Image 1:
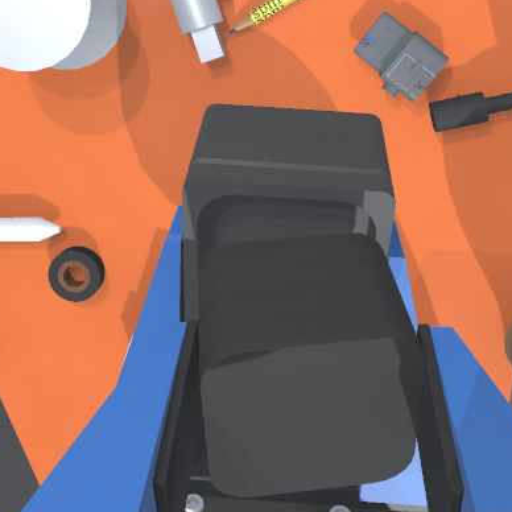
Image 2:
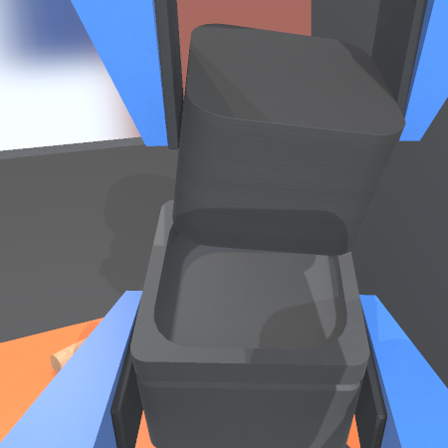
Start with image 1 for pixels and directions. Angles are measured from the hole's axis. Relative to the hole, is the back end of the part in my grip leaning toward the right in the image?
Yes
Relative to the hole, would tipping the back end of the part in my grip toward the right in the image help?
No
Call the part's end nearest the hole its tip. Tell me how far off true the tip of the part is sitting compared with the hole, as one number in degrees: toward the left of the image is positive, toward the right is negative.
9.0°
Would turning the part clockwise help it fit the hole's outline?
Yes.
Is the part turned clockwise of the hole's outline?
No.
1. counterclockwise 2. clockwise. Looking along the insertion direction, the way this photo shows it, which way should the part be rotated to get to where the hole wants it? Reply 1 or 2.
2
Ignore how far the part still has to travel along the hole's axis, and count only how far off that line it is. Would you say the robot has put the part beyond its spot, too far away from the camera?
No
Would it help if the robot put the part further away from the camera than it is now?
Yes
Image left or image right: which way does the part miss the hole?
Image right
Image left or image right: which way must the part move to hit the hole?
Image left
